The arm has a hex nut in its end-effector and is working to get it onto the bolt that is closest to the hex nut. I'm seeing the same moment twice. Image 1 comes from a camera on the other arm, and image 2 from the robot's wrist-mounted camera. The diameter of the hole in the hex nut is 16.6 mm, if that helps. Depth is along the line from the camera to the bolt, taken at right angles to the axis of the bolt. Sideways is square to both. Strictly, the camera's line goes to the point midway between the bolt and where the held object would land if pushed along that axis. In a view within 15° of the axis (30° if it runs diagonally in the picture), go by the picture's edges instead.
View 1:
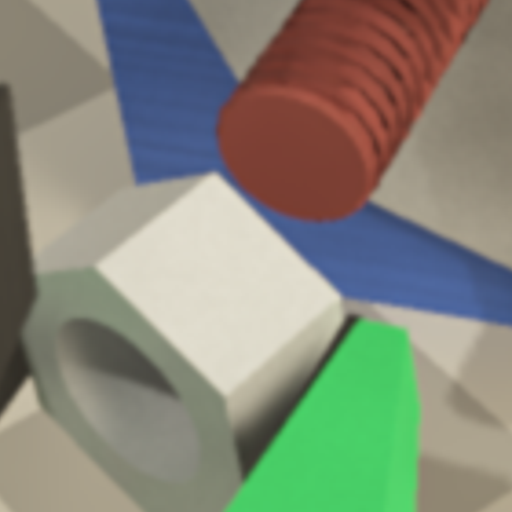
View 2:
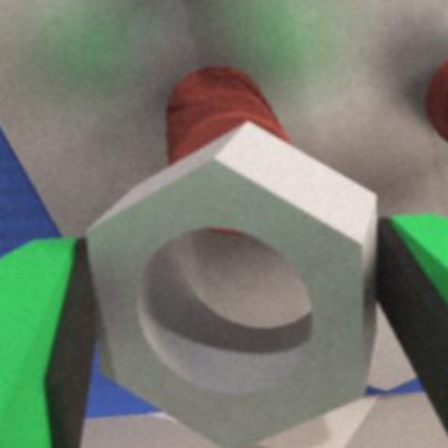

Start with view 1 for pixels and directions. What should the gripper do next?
Swing the hex nut's rear end 16 degrees right and 11 degrees closer to the camera, pivoting on its leading end. Shift the hex nut 3.2 mm left and 3.8 mm closer to the camera. Then push it straight on.

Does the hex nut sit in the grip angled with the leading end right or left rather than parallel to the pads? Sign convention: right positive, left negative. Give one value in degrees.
18
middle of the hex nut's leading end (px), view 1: (242, 303)
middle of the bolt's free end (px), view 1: (292, 158)
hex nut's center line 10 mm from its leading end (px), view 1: (158, 374)
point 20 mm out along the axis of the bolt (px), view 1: (193, 309)
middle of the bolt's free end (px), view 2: (234, 175)
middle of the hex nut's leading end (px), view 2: (254, 256)
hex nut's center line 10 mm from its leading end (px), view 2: (231, 296)
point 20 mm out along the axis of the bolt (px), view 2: (252, 233)
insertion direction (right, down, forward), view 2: [-0.06, -0.24, 0.97]
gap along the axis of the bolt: 13.7 mm
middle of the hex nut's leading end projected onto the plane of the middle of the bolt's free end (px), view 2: (242, 213)
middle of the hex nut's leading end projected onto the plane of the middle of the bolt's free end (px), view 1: (306, 201)

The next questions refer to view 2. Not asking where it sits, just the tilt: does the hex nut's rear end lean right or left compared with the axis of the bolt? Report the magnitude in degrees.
left, 18 degrees
